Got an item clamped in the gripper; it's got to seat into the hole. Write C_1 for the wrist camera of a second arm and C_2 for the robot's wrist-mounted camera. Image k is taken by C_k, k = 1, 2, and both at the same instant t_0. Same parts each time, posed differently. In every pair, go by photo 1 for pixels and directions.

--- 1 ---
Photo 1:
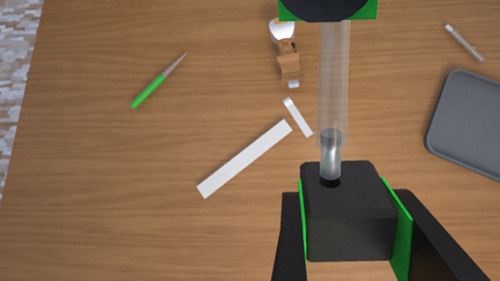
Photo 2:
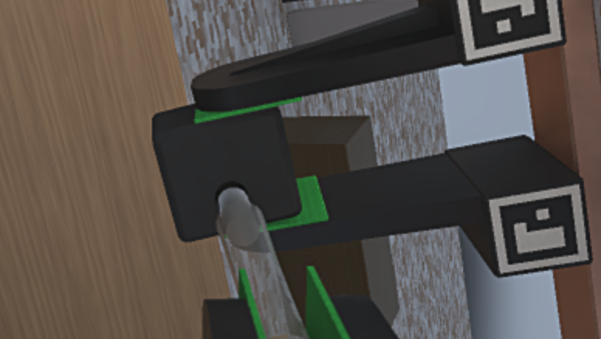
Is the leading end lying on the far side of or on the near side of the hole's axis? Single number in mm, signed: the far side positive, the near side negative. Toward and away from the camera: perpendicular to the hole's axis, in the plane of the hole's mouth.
0.0
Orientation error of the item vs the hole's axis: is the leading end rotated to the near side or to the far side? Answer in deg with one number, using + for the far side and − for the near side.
0.0
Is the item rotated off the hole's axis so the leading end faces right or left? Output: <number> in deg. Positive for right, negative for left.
0.0
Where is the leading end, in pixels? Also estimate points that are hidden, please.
(330,174)
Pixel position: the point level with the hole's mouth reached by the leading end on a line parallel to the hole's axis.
(329,181)
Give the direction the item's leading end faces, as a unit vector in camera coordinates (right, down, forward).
[0.04, 0.93, 0.37]

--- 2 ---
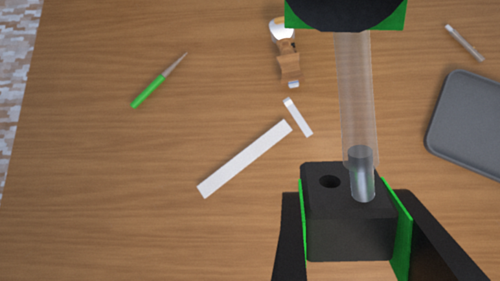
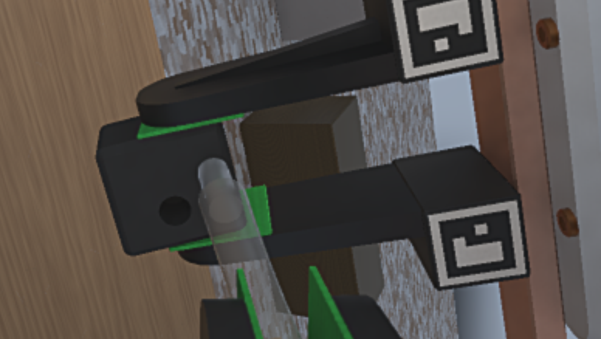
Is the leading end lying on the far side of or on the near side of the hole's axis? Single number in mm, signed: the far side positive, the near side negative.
-7.0
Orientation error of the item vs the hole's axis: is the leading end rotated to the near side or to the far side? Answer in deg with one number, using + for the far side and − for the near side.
3.2
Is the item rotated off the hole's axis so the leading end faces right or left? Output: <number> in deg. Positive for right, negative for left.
7.0
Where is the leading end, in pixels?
(363,194)
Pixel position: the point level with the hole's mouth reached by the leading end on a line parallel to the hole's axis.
(362,201)
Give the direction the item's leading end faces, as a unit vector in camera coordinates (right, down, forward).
[0.17, 0.91, 0.38]
